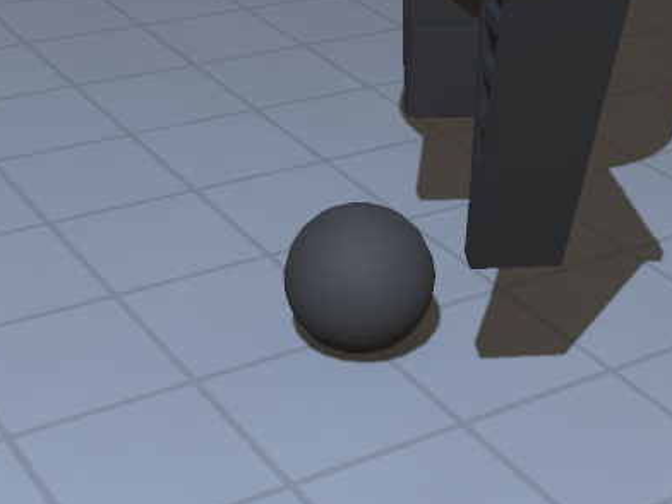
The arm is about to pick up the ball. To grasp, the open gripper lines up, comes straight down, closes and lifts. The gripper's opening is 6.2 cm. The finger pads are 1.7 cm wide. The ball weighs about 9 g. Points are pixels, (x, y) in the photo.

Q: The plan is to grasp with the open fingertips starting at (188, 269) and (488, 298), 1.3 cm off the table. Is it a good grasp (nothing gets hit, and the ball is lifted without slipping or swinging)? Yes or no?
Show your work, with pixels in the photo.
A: Way in: clear.
The fingers overlap it by 1.8 cm from their tips.
Width at the pads: 3.0 cm
Once gripped, the pads press on it head-on.
Weight: about 9 g
Center of mass: (359, 277), 0.1 cm horizontally from the middle of where it's gripped
The pads can hold that.
Answer: Yes
